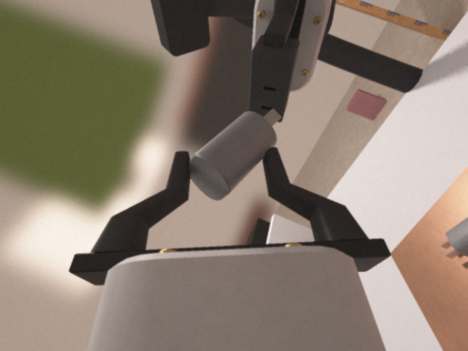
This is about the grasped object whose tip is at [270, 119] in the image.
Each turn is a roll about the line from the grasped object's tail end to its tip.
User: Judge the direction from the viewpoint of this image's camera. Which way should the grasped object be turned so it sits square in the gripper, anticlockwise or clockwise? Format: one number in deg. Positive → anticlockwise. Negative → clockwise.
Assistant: 26
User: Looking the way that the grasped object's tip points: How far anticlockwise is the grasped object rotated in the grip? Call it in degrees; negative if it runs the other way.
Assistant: -26
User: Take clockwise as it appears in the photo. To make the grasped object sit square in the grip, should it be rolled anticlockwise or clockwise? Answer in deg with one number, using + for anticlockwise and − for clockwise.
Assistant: 26
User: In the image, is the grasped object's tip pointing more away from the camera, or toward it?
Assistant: away
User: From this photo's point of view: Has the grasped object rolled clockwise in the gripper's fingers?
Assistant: yes
